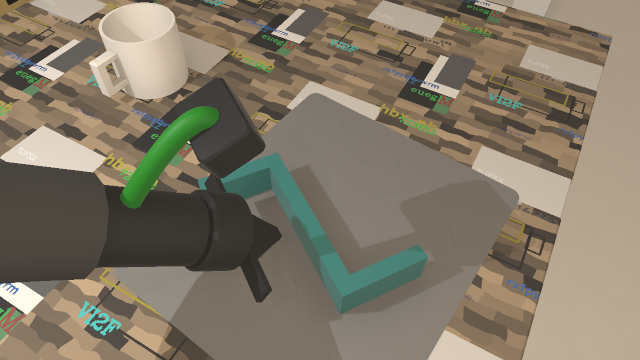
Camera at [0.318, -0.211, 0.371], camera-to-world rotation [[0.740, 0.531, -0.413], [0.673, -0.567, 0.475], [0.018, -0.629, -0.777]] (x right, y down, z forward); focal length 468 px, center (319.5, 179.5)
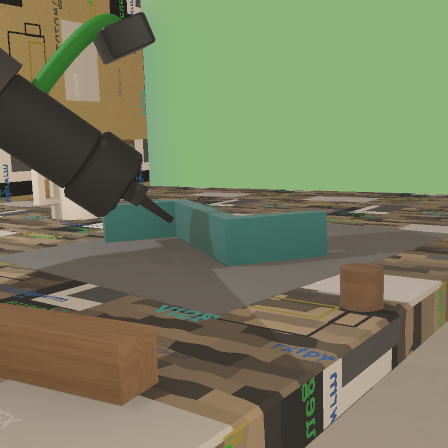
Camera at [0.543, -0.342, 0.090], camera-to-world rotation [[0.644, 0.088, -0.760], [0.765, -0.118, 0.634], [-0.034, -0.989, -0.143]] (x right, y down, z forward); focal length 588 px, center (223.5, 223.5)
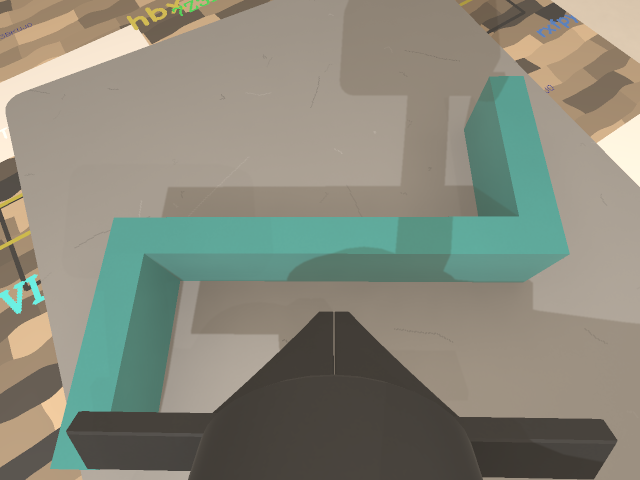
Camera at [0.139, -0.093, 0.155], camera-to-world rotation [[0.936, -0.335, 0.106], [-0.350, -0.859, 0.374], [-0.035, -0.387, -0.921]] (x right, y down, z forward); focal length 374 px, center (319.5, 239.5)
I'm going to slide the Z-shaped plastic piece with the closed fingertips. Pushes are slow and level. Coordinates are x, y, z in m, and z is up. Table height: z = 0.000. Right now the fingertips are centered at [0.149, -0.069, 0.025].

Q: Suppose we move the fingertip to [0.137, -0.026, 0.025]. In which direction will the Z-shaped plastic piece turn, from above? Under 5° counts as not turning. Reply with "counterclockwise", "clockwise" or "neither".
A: clockwise

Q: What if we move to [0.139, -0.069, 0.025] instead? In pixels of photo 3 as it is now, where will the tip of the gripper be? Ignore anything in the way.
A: [306, 326]

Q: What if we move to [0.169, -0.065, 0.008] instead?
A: [378, 297]
